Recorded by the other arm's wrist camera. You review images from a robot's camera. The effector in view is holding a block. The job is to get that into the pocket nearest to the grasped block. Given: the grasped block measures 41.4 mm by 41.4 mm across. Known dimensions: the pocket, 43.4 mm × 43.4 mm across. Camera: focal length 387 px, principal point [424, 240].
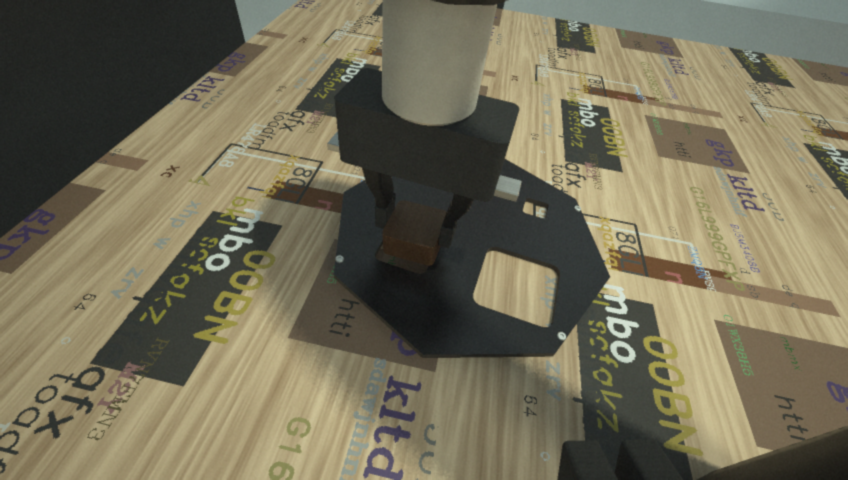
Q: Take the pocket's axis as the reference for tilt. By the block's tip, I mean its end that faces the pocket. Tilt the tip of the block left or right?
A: Left
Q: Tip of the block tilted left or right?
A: Right
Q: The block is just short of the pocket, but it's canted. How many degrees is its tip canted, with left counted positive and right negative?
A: -2.9°
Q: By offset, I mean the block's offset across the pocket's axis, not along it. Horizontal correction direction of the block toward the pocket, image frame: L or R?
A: L
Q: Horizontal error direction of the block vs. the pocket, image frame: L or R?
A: R
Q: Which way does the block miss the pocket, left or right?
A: right
